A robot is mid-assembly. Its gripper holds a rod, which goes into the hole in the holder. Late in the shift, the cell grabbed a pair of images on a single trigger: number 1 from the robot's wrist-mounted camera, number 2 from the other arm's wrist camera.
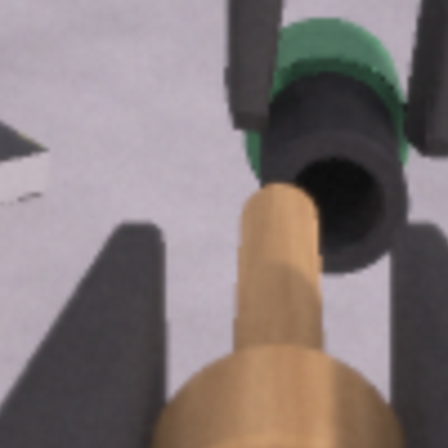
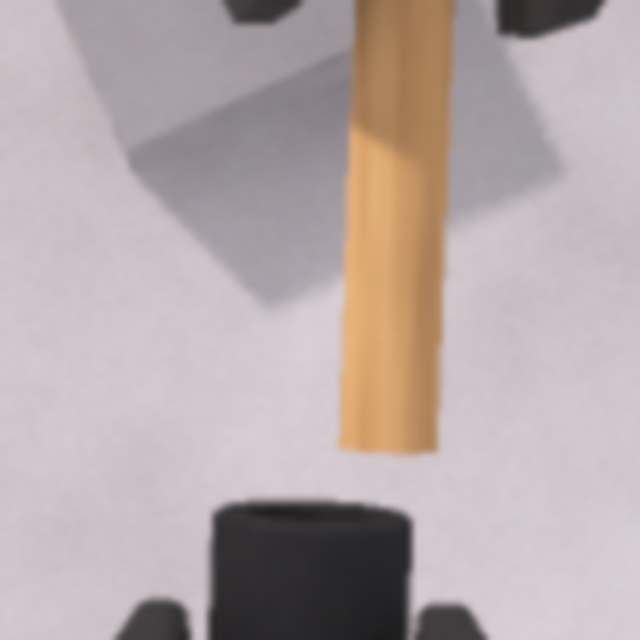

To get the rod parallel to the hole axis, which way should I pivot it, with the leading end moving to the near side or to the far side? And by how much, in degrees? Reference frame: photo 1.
0°
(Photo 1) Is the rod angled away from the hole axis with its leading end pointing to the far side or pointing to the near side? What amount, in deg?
0°
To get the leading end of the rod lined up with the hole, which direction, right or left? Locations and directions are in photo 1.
right
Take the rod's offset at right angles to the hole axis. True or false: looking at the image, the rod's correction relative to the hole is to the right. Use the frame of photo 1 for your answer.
True
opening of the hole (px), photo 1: (333, 204)
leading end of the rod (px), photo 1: (278, 221)
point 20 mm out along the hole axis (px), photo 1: (342, 293)
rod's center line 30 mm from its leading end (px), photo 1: (278, 375)
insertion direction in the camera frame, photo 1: [0.03, -0.16, 0.99]
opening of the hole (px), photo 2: (313, 511)
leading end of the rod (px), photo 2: (388, 448)
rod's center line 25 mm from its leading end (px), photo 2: (403, 38)
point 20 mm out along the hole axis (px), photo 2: (325, 181)
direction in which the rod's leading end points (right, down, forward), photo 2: [-0.04, 1.00, 0.01]
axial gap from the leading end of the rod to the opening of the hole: 3.9 mm
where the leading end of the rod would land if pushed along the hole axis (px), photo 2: (385, 512)
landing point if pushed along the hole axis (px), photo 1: (278, 205)
